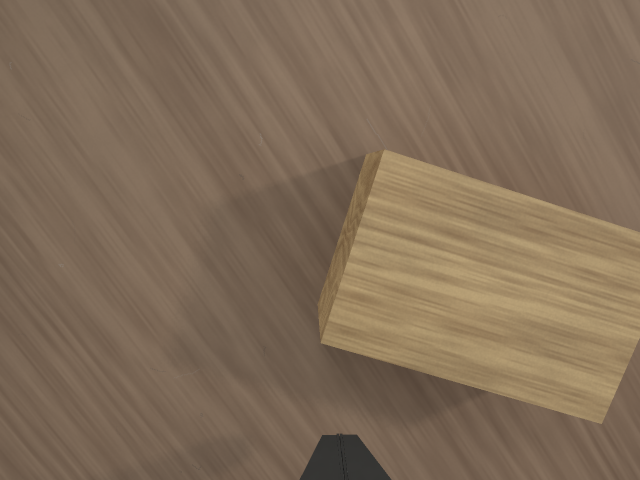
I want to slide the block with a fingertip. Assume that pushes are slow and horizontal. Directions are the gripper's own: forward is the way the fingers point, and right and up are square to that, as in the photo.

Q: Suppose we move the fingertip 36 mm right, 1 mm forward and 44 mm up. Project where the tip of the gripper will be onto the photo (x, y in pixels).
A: (443, 324)

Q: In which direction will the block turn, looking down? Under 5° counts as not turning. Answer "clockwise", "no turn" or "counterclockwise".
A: no turn
